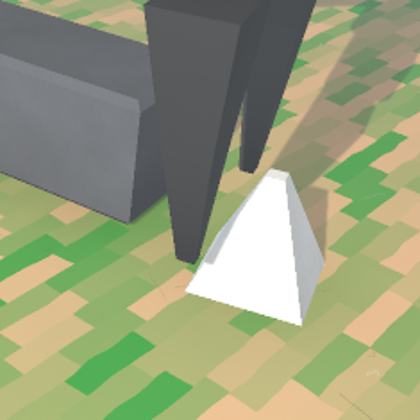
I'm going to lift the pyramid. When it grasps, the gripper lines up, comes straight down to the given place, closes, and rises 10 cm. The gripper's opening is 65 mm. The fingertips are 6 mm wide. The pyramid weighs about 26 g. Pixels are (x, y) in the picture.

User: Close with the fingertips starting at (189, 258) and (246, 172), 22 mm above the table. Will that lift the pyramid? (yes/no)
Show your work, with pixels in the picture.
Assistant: Way in: clear.
Between the pads: nothing. They close 2 mm to the side of it.
Answer: no
